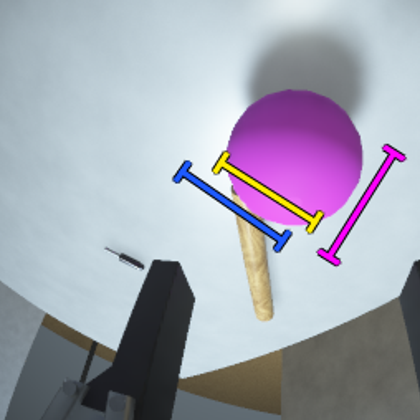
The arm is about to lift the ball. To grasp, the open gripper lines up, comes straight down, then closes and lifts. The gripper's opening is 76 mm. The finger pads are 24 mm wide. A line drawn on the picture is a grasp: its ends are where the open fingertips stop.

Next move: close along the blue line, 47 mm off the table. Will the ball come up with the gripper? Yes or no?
No
